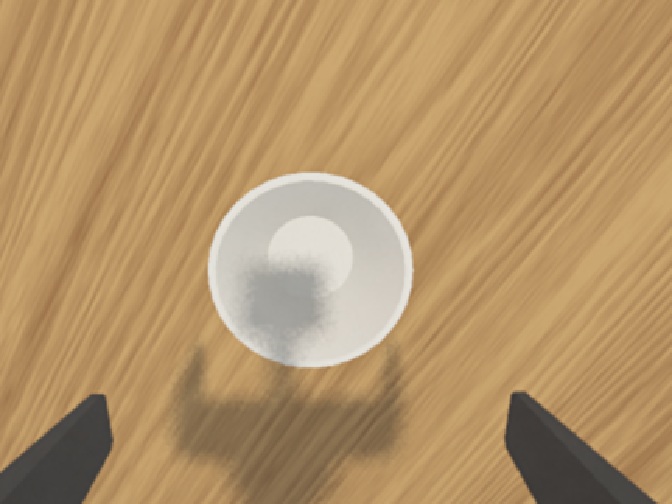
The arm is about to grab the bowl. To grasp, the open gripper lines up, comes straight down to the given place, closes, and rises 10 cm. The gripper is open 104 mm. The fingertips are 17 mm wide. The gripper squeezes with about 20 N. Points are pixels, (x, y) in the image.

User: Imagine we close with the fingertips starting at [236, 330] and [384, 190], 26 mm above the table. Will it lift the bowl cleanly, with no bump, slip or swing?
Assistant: Yes
